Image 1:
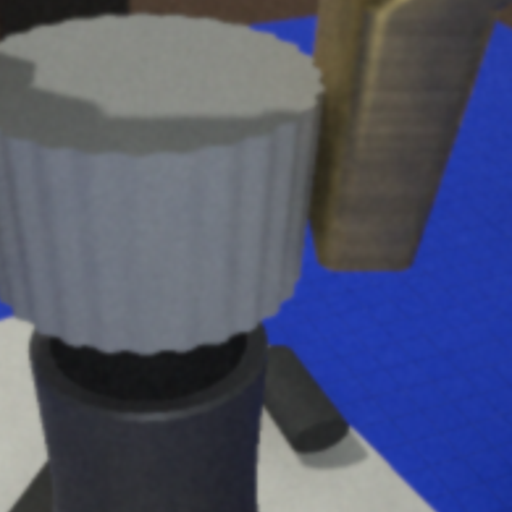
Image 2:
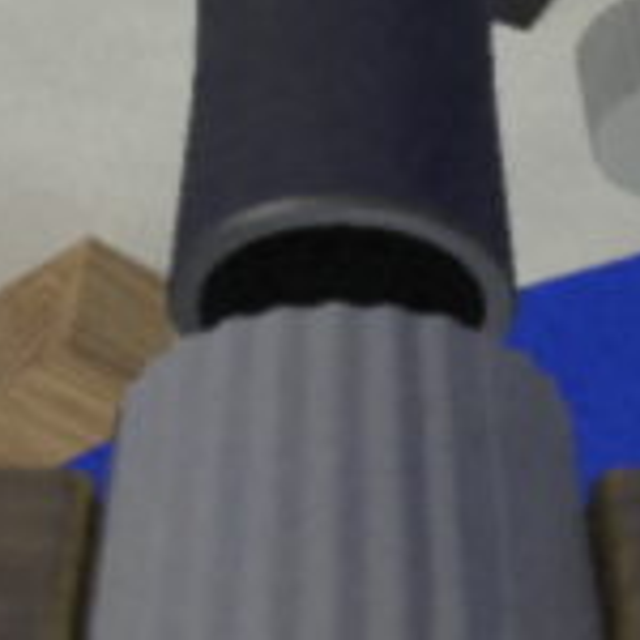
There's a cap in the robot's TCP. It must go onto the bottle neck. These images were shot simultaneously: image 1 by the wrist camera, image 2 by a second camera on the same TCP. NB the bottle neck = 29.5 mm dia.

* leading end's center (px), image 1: [146, 260]
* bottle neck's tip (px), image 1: [148, 336]
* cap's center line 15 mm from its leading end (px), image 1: [141, 124]
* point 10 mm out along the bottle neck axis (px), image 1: [145, 264]
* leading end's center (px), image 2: [342, 437]
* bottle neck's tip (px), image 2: [341, 311]
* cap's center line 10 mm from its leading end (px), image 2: [342, 589]
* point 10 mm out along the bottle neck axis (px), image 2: [340, 438]
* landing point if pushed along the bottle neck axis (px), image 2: [343, 307]
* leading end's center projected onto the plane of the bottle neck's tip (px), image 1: [149, 333]

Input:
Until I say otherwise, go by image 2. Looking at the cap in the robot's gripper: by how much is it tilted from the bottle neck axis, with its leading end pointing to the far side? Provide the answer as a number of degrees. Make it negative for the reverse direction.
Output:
0

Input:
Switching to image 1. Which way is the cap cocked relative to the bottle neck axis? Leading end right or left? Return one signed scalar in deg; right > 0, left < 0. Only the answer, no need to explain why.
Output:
0
